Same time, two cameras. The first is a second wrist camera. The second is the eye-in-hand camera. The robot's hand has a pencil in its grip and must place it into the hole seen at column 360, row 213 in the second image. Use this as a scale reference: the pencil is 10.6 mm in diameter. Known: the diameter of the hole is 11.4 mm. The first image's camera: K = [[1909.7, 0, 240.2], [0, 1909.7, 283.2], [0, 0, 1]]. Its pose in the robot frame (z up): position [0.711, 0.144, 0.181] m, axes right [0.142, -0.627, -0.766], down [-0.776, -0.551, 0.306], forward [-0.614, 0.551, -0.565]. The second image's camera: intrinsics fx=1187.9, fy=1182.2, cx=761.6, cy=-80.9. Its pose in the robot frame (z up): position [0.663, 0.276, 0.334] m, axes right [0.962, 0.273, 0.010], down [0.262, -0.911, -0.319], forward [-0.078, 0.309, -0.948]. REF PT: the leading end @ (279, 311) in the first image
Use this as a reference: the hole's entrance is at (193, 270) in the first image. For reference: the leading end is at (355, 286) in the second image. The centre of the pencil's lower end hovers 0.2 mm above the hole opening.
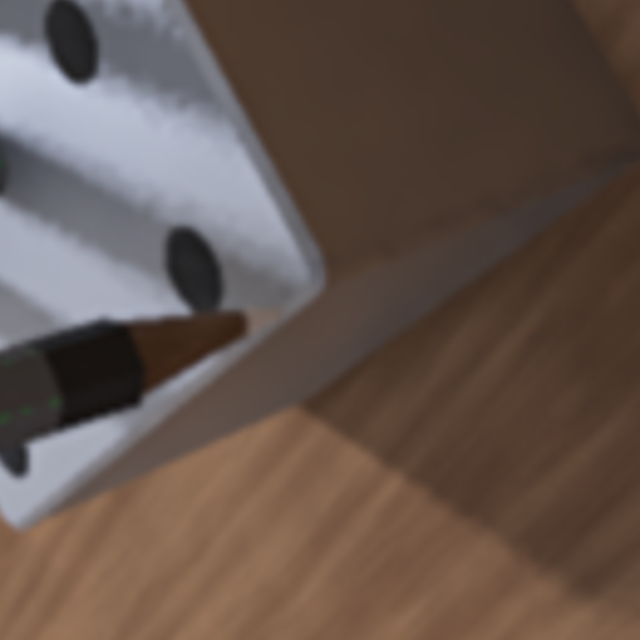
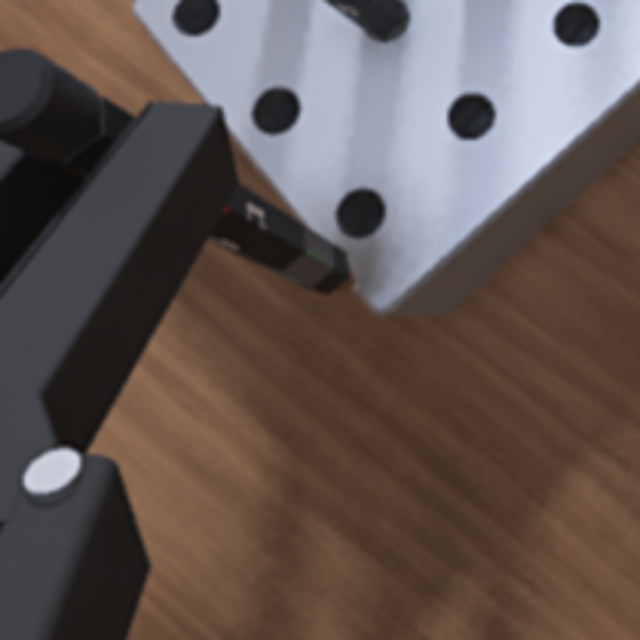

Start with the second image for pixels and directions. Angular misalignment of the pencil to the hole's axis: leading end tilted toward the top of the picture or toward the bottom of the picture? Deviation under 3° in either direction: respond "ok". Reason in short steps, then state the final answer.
Leading end at (355, 286)
50 mm back along its center line: (273, 240)
If it were straight, that would be at (268, 280)
The difference has a component of 39.8 px toward the top of the picture
At about 5.79 px/mm, that's 39.8 / 5.79 = 6.9 mm
Its rear end leans asin(6.9 / 50) = 8° that way, so its leading end points toward the bottom of the picture
Final answer: down

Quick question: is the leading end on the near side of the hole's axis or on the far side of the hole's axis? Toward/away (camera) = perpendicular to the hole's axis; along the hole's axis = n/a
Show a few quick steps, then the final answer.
The second image: leading end at (355, 286), hole at (360, 213)
The first image: leading end at (279, 311), hole at (193, 270)
Let g be the gap along the axis, d the offset away from the second image's camera, and s the offset downward in the second image
s ≈ 15.7 mm
In the second image it looks -4.2 mm out along the axis: 0.31 g + 0.95 d - 0.08 s = -4.2
In the first image it looks -7.5 mm out along the axis: 0.84 g + 0.36 d - 0.42 s = -7.5
Solving: g = 0.3 mm, d = -3.2 mm
Final answer: near side

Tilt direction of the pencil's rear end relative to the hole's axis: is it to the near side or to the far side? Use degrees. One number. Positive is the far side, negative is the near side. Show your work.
If it were straight, the pencil would be seen about 18° from end-on
It's seen about 20° from end-on
Its rear end leans 20 - 18 = 2° to the far side, so its leading end points to the near side
Final answer: 2

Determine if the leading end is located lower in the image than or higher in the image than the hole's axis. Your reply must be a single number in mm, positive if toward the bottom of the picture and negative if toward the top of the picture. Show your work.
Leading end at (355, 286), hole at (360, 213)
Gap along the axis ≈ 0.2 mm
Pushed straight in, it lands at (355, 286)
Its miss has a component of 73.7 px toward the bottom of the picture
Scale that way ≈ 4.69 px/mm
Offset = 73.7 / 4.69 = 15.7 mm
Final answer: 15.7
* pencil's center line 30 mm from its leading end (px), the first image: (41, 387)
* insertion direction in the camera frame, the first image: [0.77, -0.31, 0.56]
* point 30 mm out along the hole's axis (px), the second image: (314, 200)
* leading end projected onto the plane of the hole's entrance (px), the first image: (281, 310)

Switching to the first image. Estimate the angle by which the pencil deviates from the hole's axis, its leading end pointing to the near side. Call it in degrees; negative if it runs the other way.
7

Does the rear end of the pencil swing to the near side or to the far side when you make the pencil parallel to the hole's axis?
near side

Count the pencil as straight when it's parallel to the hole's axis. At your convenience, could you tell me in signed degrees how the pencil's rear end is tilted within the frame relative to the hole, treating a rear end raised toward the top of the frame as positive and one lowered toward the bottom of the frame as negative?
+4°

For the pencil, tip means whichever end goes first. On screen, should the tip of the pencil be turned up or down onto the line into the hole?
up
